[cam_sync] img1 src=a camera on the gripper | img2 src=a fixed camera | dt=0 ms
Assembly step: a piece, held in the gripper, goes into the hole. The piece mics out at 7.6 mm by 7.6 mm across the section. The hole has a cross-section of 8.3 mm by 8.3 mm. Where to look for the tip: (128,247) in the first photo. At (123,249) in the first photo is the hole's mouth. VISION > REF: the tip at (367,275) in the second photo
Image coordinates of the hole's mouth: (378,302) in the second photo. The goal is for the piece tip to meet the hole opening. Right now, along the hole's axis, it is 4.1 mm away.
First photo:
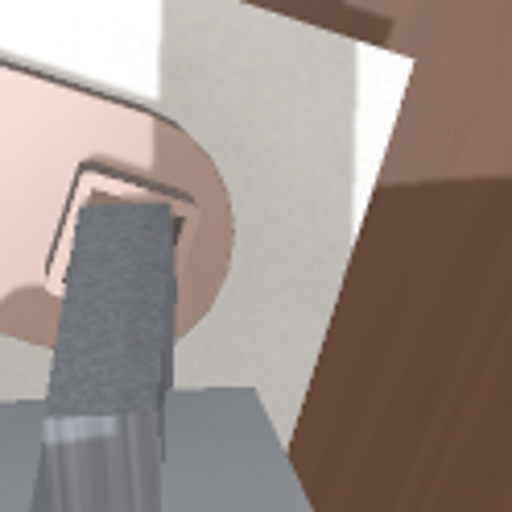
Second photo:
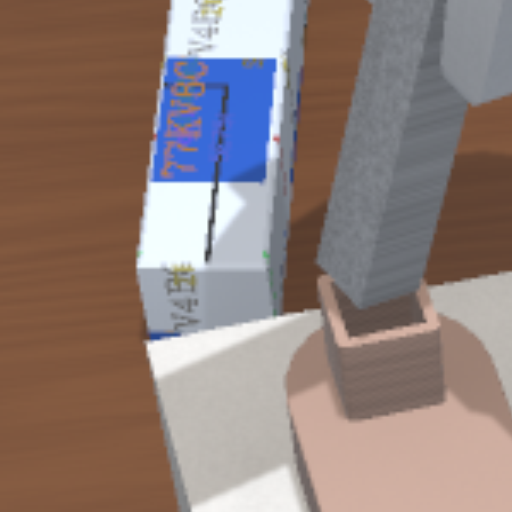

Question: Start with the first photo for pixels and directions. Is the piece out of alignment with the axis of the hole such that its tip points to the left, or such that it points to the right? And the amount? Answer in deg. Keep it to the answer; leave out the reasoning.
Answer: right, 5°

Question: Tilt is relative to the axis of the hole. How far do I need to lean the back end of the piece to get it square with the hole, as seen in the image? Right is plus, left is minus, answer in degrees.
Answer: 5°

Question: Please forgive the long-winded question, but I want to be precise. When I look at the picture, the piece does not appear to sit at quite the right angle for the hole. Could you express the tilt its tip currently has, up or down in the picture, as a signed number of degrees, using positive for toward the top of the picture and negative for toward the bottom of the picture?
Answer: +14°

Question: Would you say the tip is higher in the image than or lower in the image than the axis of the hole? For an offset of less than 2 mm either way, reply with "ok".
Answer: ok

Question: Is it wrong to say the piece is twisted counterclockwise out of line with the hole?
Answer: No
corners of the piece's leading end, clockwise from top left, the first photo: (78,206), (171,200), (177,287), (85,293)
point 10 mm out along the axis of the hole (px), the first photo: (128,266)
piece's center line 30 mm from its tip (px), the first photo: (110,409)
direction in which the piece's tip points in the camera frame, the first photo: [0.00, -0.26, 0.96]
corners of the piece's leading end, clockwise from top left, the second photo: (315,261), (376,242), (419,289), (359,309)
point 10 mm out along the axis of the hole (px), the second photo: (370,231)
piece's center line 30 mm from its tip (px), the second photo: (425,39)
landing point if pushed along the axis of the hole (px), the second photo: (371,304)
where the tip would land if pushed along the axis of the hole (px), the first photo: (126,240)
